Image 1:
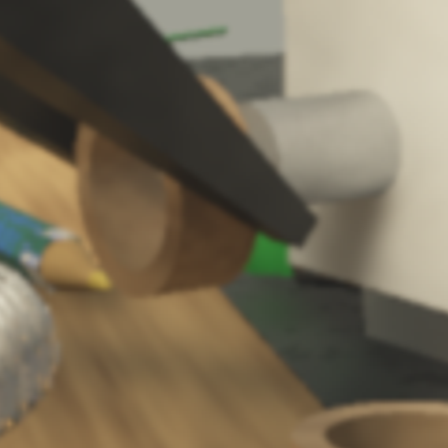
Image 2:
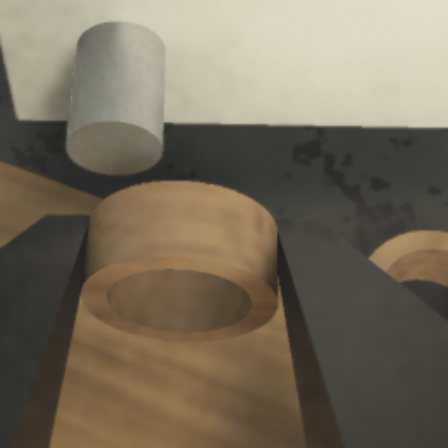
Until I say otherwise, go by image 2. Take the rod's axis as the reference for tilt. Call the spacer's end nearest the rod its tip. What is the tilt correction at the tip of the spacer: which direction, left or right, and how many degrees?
Left, 2°

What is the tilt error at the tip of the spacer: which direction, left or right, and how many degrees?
Right, 2°

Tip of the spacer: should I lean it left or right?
Left.

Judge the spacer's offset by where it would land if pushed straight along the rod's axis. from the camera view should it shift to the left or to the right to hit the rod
to the left
